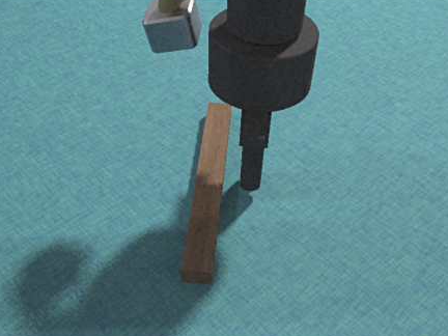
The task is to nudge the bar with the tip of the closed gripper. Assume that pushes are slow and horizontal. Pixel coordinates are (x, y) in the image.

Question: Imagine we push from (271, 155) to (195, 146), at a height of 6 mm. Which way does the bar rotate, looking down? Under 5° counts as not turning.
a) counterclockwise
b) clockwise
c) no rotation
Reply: a

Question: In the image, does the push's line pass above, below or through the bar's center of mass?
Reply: Above it

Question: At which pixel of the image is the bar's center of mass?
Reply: (209, 180)

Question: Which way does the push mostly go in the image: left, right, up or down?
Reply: left
